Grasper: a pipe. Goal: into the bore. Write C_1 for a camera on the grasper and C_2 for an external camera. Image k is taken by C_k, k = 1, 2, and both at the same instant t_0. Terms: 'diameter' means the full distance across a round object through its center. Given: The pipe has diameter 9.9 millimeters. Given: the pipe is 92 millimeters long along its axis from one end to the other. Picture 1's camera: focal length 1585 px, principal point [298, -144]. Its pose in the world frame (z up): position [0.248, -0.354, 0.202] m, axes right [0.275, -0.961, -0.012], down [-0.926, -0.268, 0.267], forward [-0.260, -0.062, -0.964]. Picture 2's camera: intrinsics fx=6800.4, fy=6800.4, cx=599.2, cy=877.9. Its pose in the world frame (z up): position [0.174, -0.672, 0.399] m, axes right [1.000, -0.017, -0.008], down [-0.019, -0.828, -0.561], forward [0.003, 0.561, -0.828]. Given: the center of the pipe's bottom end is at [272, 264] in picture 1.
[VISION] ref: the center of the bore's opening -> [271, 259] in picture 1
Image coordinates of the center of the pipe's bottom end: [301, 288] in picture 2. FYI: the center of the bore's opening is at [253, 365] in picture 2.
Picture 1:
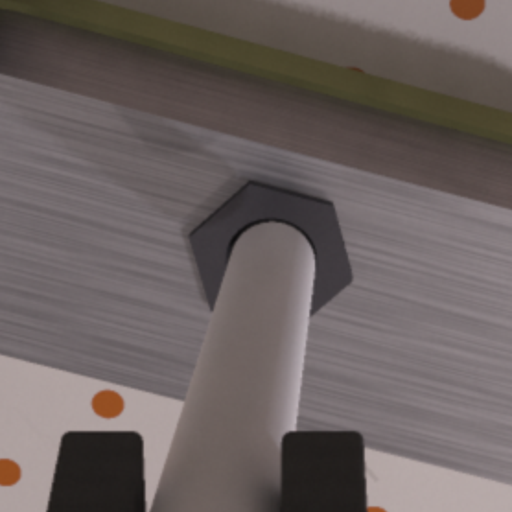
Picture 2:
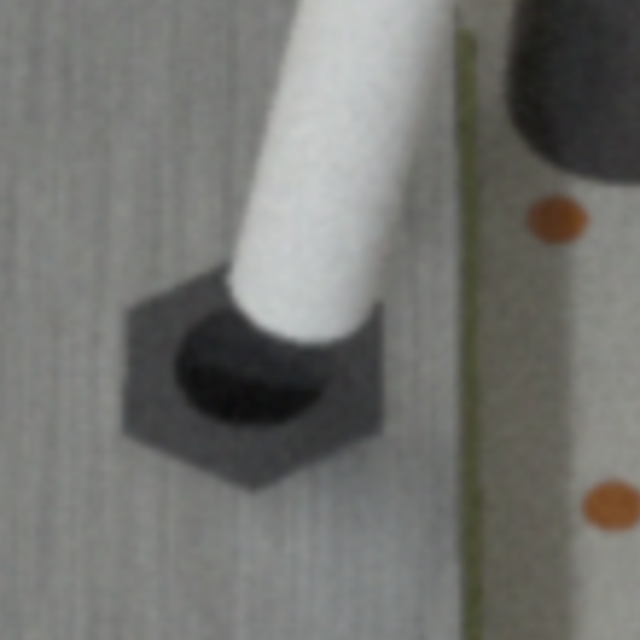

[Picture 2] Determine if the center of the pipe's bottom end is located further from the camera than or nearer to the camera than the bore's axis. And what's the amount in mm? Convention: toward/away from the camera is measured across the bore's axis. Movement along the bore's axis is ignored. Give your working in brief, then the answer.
Picture 2: tip at [301, 288], bore at [253, 365]
Picture 1: tip at [272, 264], bore at [271, 259]
Let g be the gap along the axis, d the offset away from picture 2's camera, and s the offset to the right in picture 2
s ≈ 3.7 mm
In picture 2 it looks 5.0 mm out along the axis: 0.62 g + 0.78 d = 5.0
In picture 1 it looks 0.2 mm across the axis (right is positive): -0.99 d + 0.16 s = 0.2
Solving: g = 7.6 mm, d = 0.4 mm
Answer: 0.4 mm further
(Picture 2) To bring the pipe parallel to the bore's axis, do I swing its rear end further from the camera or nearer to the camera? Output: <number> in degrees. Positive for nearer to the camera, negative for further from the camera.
5
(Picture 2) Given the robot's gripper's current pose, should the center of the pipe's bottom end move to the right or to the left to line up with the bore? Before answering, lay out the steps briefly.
Tip at [301, 288], bore at [253, 365]
Gap along the axis ≈ 7.5 mm
Pushed straight in, it lands at [306, 356]
Its miss has a component of 53.3 px to the right
Scale that way ≈ 14.4 px/mm
Offset = 53.3 / 14.4 = 3.7 mm
Answer: left
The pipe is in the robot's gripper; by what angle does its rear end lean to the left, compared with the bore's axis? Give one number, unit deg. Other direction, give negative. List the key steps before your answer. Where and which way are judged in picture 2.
Tip at [301, 288]
20 mm back along its center line: [357, 79]
If it were straight, that would be at [288, 97]
The difference has a component of 70.1 px to the right
At about 15.09 px/mm, that's 70.1 / 15.09 = 4.6 mm
Its rear end leans asin(4.6 / 20) = 13° that way, so its tip points to the left
Answer: -13
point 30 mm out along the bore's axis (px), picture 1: [263, 407]
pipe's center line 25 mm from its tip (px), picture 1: [257, 333]
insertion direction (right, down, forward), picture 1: [0.01, -0.27, 0.96]
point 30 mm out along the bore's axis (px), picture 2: [230, 80]
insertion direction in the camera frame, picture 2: [0.01, 0.56, 0.83]
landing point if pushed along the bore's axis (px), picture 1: [274, 232]
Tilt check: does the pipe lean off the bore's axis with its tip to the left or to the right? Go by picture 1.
right
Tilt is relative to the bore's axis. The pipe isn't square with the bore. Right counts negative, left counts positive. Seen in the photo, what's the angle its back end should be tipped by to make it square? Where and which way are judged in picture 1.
-3°
